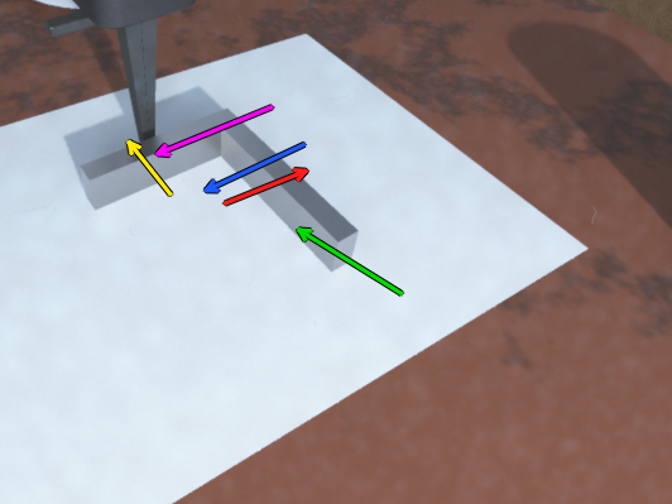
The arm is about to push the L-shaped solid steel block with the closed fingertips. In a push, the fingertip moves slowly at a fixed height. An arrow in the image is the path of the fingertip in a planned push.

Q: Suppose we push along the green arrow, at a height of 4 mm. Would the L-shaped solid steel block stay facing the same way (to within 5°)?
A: Yes
